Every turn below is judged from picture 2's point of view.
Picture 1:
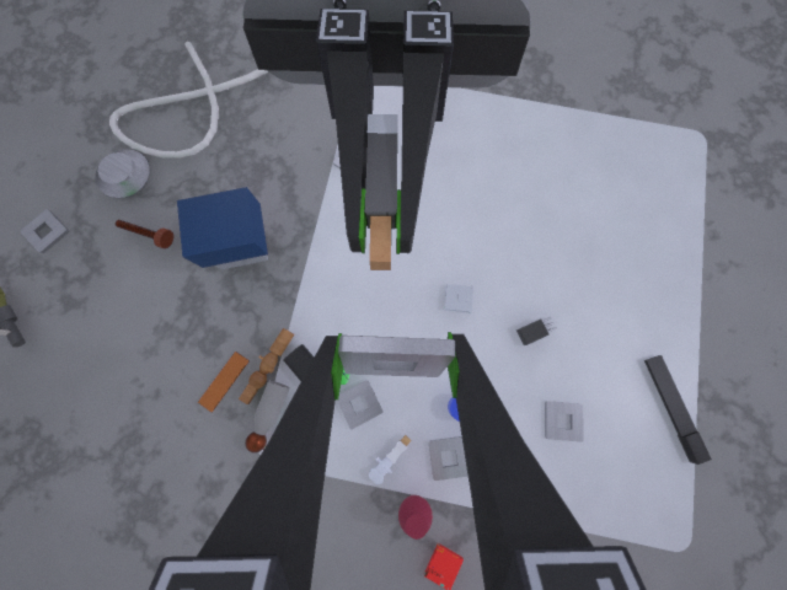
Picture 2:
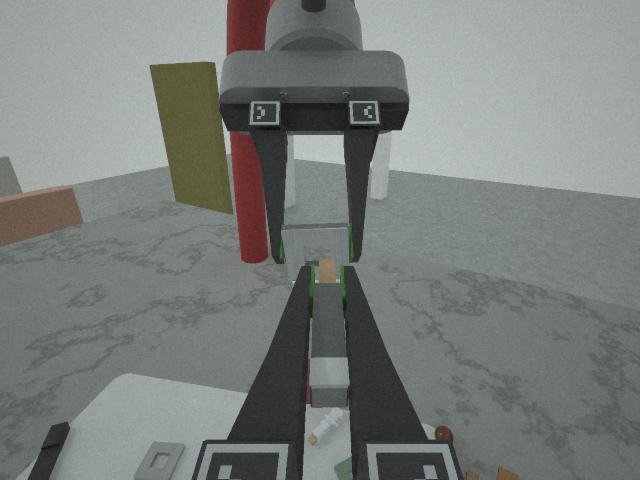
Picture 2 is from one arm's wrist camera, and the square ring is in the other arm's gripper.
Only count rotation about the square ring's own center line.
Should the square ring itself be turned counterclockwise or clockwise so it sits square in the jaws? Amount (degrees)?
clockwise, 3.0°
